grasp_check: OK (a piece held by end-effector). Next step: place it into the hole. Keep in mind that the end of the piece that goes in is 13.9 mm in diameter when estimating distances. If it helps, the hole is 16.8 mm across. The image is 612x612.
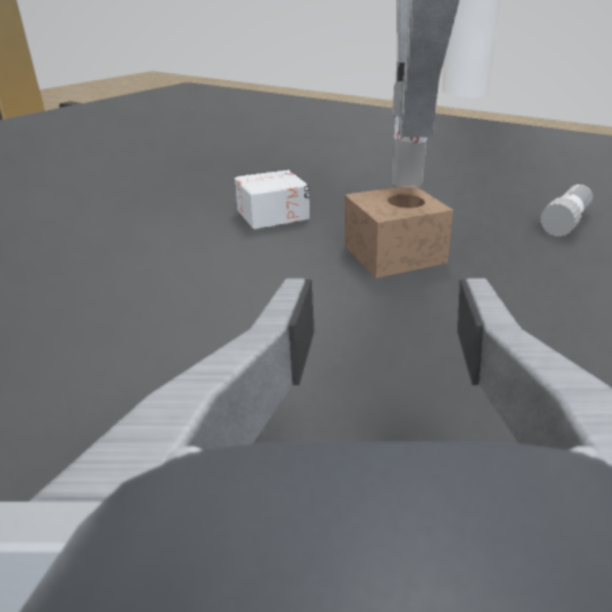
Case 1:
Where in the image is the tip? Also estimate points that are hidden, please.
(406, 184)

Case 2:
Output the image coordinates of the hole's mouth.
(406, 201)

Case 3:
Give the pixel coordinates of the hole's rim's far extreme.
(406, 194)

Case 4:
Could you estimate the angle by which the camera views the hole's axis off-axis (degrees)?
69.1 degrees

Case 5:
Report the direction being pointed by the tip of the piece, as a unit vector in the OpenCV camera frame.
[-0.06, 0.86, 0.50]

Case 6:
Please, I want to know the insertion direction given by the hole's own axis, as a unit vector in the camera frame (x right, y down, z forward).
[-0.04, 0.88, 0.47]

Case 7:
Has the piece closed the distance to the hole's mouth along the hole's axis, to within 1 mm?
no

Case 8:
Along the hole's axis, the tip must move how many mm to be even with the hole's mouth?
4.7 mm

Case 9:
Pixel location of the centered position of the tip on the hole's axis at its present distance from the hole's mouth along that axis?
(406, 191)

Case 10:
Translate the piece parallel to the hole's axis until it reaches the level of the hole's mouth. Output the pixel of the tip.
(406, 194)

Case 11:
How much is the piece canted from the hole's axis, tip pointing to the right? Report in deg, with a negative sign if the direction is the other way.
-1.2

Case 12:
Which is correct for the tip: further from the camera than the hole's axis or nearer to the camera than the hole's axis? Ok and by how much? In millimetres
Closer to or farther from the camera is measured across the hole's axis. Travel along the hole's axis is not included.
further, 8.6 mm

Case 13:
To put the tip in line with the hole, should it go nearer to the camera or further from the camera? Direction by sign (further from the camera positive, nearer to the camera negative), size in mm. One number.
-8.6

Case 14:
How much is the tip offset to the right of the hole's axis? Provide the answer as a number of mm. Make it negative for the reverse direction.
-0.3
